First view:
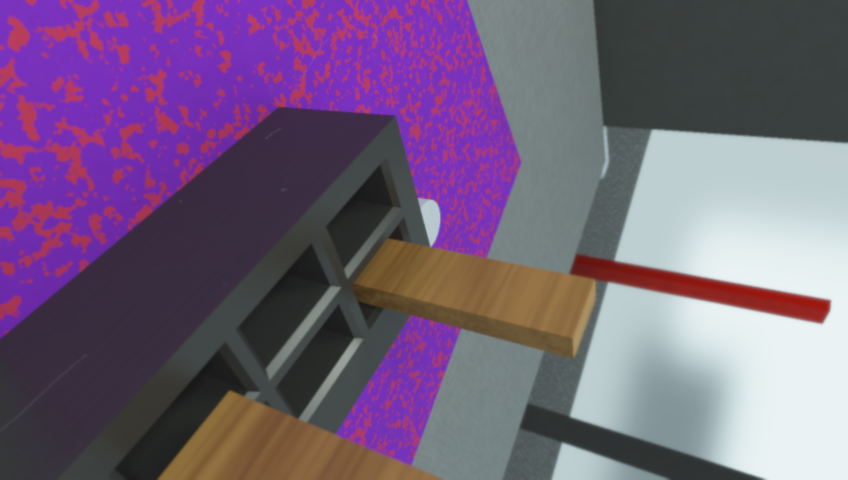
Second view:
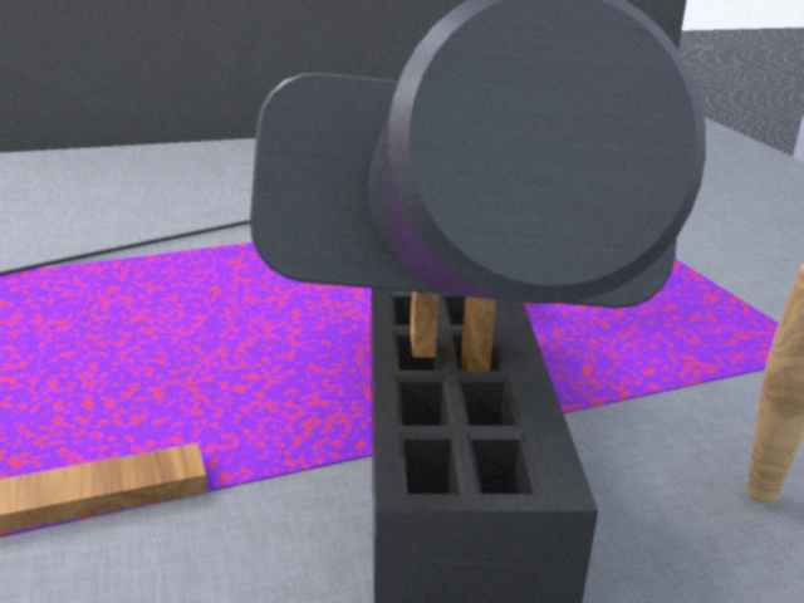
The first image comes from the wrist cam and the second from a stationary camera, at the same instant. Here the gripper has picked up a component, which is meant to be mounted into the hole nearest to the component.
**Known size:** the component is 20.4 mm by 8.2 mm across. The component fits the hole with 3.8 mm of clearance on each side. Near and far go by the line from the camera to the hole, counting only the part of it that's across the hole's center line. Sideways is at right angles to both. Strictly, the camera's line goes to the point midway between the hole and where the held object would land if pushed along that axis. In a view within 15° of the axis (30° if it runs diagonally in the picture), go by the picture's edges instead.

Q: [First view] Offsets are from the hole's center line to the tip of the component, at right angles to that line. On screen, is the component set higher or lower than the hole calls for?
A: lower
